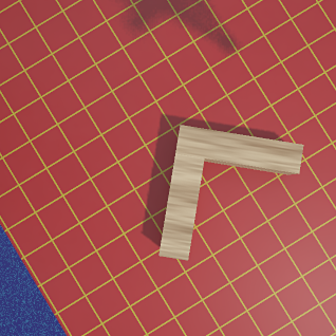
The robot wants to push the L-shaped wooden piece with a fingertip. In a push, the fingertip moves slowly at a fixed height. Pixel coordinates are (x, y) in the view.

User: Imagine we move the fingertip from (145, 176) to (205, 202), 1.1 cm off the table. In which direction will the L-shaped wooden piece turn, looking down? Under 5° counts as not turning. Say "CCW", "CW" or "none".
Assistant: CCW
